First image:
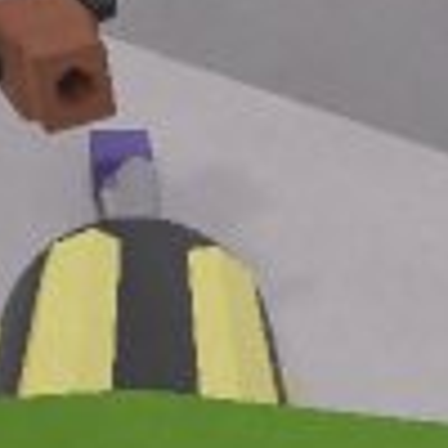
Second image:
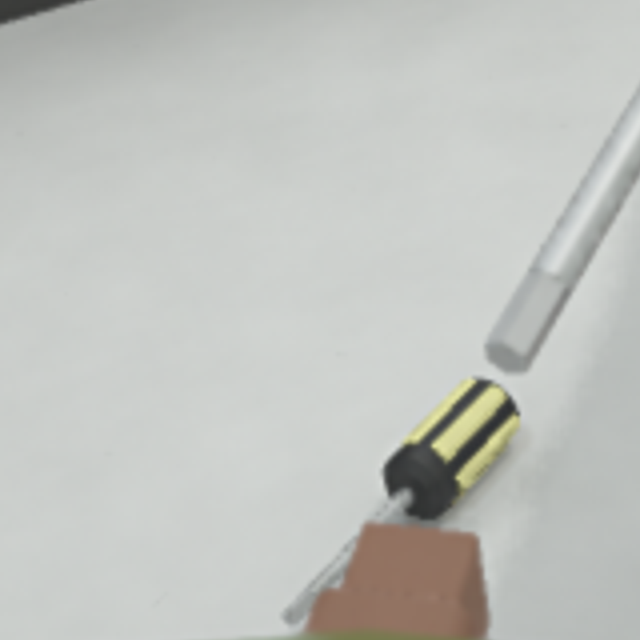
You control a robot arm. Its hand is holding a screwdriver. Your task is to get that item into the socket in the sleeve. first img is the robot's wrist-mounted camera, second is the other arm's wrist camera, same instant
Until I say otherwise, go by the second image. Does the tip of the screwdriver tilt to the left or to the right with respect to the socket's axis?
Left

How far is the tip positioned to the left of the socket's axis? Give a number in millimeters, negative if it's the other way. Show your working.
Tip at (503, 360), socket at (426, 574)
Gap along the axis ≈ 28.4 mm
Pushed straight in, it lands at (438, 581)
Its miss has a component of 13.4 px to the right
Scale that way ≈ 12.24 px/mm
Offset = 13.4 / 12.24 = 1.1 mm
Answer: -1.1

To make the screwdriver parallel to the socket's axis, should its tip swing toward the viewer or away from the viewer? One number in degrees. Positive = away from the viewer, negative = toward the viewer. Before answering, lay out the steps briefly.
Tip at (503, 360)
30 mm back along its center line: (624, 154)
If it were straight, that would be at (554, 191)
The difference has a component of 65.1 px toward the viewer
At about 7.45 px/mm, that's 65.1 / 7.45 = 8.7 mm
Its rear end leans asin(8.7 / 30) = 17° that way, so its tip points away from the viewer
Answer: -17
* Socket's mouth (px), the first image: (75, 88)
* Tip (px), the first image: (138, 176)
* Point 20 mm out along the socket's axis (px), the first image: (122, 143)
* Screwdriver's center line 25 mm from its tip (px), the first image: (137, 234)
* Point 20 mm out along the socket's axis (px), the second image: (476, 412)
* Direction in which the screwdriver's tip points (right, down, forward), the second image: [-0.49, 0.64, -0.59]
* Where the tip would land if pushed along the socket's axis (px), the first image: (69, 94)

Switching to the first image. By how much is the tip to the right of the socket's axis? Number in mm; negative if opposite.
-0.8

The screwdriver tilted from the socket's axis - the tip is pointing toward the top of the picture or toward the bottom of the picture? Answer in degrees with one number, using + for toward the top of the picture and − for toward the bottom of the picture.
-10
